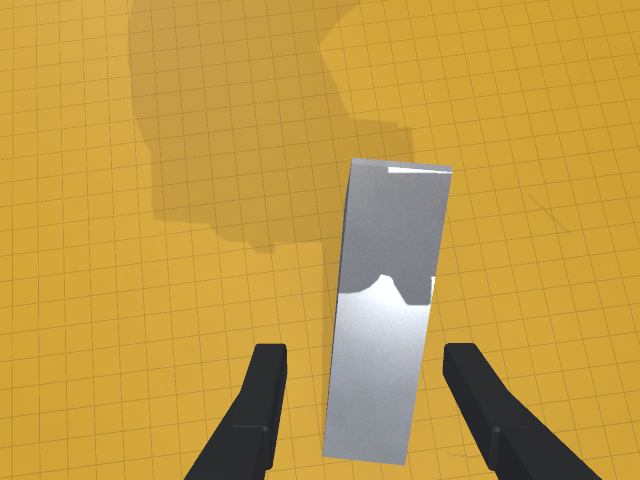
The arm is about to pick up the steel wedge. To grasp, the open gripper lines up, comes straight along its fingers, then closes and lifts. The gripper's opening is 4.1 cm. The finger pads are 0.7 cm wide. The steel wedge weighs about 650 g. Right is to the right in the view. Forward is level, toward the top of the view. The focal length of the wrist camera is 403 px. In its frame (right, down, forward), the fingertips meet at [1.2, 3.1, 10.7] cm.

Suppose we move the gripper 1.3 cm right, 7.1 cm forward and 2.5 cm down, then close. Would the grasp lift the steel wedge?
No.

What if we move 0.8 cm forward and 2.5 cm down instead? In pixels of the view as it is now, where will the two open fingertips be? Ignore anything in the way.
[294, 325] and [420, 324]

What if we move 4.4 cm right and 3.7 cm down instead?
[422, 347] and [539, 347]
